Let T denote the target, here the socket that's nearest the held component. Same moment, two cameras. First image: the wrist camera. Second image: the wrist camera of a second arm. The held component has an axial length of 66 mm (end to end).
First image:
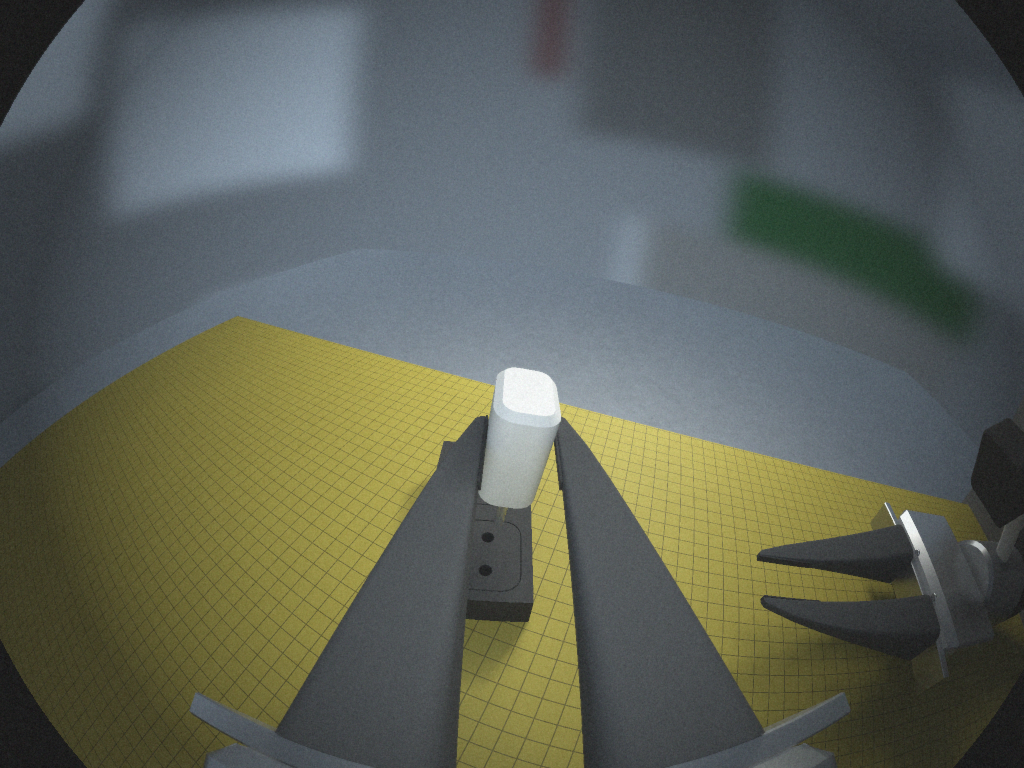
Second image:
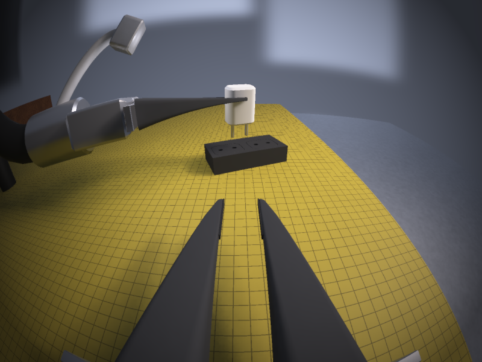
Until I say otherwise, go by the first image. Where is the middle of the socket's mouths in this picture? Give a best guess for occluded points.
[486, 553]

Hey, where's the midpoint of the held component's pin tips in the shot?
[499, 507]

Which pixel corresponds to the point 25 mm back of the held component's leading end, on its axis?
[508, 470]

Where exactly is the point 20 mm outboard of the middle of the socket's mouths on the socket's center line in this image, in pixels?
[487, 529]

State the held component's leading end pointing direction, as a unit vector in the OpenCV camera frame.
[-0.19, 0.84, 0.51]

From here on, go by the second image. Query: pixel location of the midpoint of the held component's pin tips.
[239, 136]

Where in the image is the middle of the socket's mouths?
[227, 148]

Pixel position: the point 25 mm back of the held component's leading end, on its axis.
[239, 117]

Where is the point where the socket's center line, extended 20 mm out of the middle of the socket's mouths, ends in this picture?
[226, 134]

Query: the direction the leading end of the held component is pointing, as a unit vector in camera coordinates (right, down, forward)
[-0.02, 0.79, 0.61]

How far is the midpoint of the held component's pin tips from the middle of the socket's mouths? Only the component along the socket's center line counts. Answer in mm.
16.8 mm

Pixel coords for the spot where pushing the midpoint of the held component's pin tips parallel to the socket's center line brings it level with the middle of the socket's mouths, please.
[239, 148]

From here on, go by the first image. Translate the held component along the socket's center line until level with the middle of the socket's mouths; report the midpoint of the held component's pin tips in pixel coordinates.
[497, 528]

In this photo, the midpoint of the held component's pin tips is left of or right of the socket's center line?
Right

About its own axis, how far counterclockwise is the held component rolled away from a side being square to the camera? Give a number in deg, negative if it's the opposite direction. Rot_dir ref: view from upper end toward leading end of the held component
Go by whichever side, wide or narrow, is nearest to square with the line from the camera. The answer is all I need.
+8

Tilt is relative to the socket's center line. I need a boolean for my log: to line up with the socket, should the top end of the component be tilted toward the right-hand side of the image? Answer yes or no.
no

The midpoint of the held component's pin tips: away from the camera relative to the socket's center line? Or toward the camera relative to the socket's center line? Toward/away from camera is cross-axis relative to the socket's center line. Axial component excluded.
Away

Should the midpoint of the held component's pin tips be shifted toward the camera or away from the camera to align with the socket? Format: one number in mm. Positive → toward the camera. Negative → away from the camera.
+15.4
